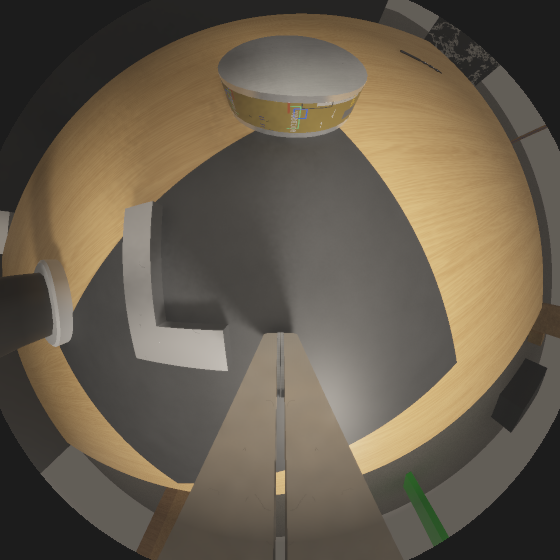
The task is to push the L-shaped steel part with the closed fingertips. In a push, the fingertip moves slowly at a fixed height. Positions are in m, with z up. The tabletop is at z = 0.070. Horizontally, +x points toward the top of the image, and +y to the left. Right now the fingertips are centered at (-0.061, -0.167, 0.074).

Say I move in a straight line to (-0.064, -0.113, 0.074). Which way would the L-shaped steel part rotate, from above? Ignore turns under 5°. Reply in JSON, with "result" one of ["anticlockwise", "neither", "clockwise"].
{"result": "clockwise"}

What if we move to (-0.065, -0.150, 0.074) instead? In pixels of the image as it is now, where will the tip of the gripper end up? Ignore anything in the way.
(247, 344)

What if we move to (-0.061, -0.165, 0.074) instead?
(275, 337)
